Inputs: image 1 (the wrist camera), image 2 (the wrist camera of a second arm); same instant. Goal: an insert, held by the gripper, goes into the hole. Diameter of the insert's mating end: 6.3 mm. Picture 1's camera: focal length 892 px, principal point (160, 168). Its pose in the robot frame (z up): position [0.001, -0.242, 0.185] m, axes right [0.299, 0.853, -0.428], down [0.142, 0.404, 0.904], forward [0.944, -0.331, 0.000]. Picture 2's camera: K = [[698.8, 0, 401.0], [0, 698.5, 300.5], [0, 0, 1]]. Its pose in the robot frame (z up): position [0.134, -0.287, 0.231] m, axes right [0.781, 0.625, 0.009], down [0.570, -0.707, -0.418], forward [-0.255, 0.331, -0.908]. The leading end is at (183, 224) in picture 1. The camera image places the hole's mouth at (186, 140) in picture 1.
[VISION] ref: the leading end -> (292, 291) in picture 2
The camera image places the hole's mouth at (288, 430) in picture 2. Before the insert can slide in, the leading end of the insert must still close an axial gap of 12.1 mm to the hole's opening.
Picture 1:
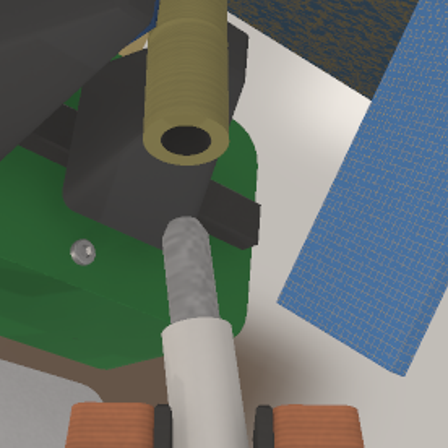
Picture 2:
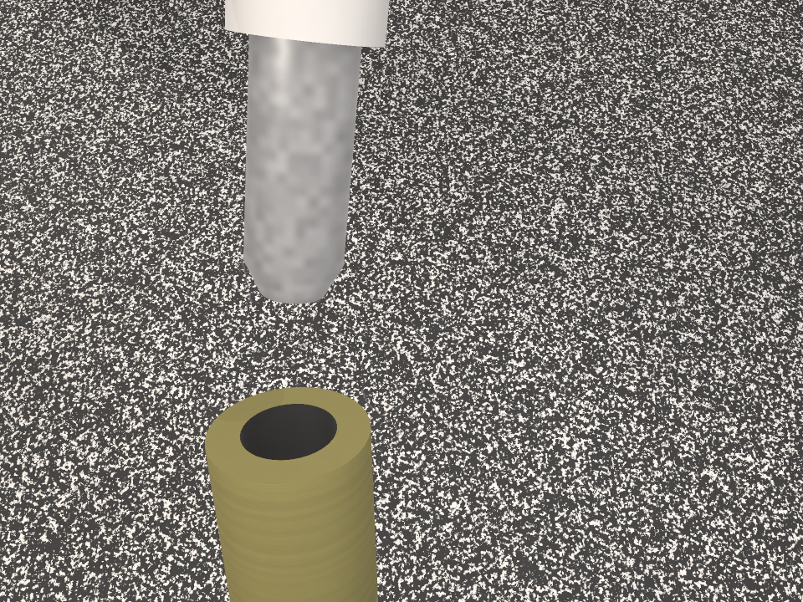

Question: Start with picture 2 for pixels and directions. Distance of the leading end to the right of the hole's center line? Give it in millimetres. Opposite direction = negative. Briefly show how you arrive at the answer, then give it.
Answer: Leading end at (292, 291), hole at (288, 430)
Gap along the axis ≈ 12.1 mm
Pushed straight in, it lands at (306, 446)
Its miss has a component of 15.9 px right
Scale that way ≈ 13.93 px/mm
Offset = 15.9 / 13.93 = 1.1 mm
=> 1.1
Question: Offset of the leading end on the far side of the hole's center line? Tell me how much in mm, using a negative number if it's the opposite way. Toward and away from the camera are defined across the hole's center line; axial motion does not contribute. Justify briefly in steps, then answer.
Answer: Picture 2: leading end at (292, 291), hole at (288, 430)
Picture 1: leading end at (183, 224), hole at (186, 140)
Let g be the gap along the axis, d the offset away from picture 2's camera, and s the offset to the right in picture 2
s ≈ 1.1 mm
In picture 2 it looks 8.7 mm out along the axis: 0.83 g + 0.56 d - 0.01 s = 8.7
In picture 1 it looks 11.2 mm out along the axis: 0.81 g - 0.51 d + 0.3 s = 11.2
Solving: g = 12.0 mm, d = -2.2 mm
=> -2.2
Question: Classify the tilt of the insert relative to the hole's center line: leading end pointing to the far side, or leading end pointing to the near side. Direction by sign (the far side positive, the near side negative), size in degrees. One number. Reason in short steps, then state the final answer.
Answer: If it were straight, the insert would be seen about 67° from end-on
It's seen about 68° from end-on
Its tail end leans 68 - 67 = 1° to the far side, so its leading end points to the near side
=> -1
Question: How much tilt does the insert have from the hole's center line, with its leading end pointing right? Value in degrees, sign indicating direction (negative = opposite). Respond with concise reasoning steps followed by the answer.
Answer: Leading end at (292, 291)
10 mm back along its center line: (301, 134)
If it were straight, that would be at (278, 134)
The difference has a component of 22.7 px right
At about 17.21 px/mm, that's 22.7 / 17.21 = 1.3 mm
Its tail end leans asin(1.3 / 10) = 7° that way, so its leading end points left
=> -7
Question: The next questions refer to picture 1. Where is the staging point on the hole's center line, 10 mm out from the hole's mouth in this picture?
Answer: (185, 200)
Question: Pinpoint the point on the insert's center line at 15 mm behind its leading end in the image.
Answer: (196, 328)
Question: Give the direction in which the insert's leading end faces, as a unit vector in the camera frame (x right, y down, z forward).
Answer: [-0.09, -0.85, 0.52]
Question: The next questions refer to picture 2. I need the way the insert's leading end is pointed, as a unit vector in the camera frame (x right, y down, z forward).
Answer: [-0.11, 0.92, 0.37]
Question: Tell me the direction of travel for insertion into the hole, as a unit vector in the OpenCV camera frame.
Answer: [0.02, 0.91, 0.42]
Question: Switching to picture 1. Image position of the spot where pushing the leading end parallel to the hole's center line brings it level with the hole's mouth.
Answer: (184, 151)
